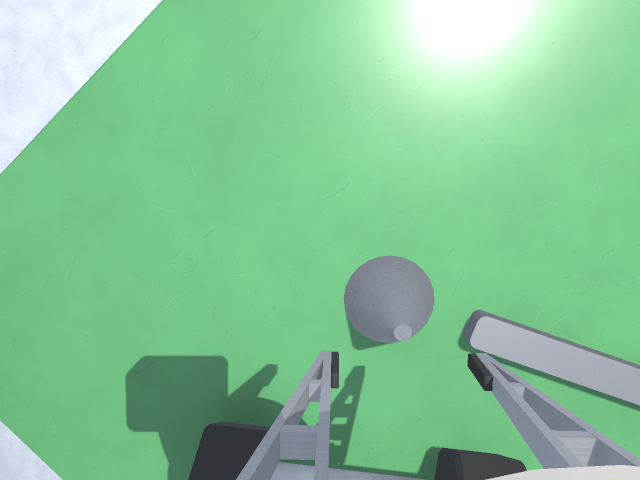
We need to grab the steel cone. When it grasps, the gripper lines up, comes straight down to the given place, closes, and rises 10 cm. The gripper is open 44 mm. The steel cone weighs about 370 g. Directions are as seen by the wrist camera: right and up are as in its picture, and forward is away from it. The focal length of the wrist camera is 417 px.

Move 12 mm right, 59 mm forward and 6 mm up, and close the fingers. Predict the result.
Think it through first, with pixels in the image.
Open fingertips: [357, 311] and [448, 312]
Their height above the table: 44 mm
Way in: clear.
The fingers overlap it by 8 mm from their tips.
They only catch its edge, so the first finger pushes it aside.
Answer: A finger catches its edge, and pushes it aside.

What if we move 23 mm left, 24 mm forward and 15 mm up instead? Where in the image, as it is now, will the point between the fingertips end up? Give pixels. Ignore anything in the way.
[334, 304]

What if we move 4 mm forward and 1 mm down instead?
[400, 359]
